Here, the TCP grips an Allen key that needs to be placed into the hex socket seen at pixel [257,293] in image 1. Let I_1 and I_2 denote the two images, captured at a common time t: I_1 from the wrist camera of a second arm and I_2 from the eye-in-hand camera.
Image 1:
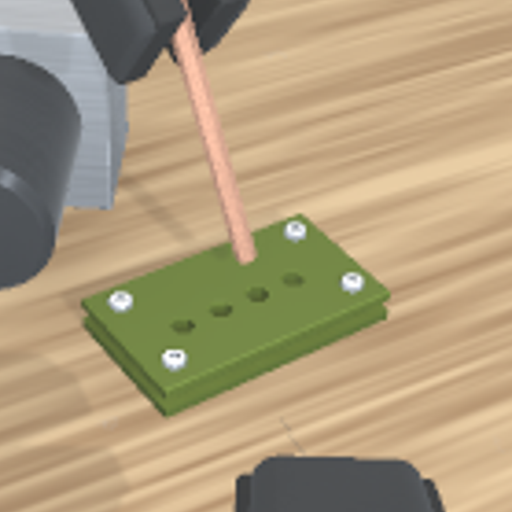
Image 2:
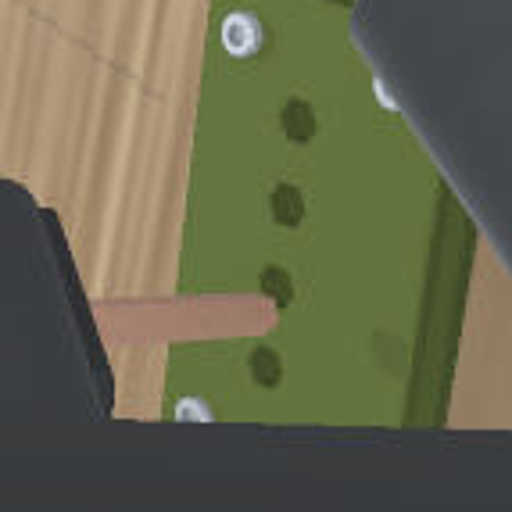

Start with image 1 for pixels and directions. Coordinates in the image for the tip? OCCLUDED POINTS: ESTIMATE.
(246, 257)
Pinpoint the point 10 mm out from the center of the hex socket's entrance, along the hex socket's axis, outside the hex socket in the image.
(259, 253)
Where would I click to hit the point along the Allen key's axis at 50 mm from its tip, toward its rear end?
(182, 31)
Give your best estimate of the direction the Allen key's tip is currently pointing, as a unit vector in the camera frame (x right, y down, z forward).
[0.20, 0.67, 0.71]
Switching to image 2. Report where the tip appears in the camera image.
(261, 313)
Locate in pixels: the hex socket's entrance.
(274, 288)
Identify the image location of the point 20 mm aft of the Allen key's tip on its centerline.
(139, 320)
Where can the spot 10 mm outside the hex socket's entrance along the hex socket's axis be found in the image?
(202, 307)
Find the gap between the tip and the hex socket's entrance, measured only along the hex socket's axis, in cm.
0.62 cm
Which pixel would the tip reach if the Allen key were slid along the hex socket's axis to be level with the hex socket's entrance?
(305, 301)
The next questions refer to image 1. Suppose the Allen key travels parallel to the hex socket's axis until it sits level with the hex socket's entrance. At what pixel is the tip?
(245, 282)
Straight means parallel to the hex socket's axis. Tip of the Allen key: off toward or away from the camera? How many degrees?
Away, 2°
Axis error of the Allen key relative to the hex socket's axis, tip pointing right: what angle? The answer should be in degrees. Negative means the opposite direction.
15
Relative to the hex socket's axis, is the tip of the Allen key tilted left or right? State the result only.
right
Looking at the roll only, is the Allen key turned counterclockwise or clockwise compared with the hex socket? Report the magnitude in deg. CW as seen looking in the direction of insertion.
counterclockwise, 2 deg
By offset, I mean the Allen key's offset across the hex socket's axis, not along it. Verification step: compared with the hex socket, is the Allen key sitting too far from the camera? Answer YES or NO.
YES
